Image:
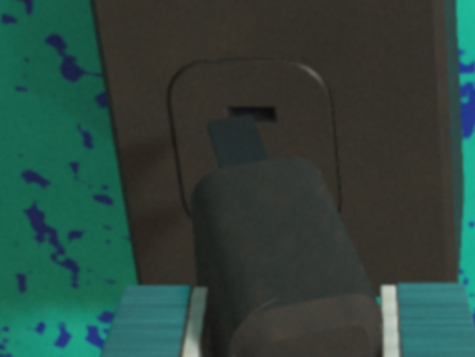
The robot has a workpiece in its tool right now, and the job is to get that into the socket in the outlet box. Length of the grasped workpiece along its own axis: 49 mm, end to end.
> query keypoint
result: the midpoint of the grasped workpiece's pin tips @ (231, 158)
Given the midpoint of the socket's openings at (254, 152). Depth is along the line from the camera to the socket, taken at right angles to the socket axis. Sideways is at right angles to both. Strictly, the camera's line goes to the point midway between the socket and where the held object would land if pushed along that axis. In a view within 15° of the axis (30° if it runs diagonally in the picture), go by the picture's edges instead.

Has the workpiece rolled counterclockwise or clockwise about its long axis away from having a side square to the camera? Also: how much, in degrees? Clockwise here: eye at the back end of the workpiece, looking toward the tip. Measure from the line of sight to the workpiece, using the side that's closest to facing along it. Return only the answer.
Clockwise, 12 degrees
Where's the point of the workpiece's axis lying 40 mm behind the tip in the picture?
(295, 351)
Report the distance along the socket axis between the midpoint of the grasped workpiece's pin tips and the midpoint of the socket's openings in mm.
12.3 mm
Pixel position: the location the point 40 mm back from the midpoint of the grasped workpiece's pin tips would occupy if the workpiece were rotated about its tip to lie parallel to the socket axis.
(153, 350)
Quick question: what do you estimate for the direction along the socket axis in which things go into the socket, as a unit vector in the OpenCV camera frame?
[0.11, -0.37, 0.92]
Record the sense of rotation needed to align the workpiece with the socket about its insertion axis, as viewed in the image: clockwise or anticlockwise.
anticlockwise
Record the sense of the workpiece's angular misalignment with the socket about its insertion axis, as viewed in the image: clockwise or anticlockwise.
clockwise
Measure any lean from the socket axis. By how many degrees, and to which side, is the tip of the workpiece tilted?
22° to the left
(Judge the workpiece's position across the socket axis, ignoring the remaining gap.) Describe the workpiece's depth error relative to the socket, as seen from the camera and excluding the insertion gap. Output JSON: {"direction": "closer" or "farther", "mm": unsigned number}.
{"direction": "closer", "mm": 5.7}
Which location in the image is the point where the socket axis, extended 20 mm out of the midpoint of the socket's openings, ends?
(225, 228)
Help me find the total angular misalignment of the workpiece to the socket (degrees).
23 degrees
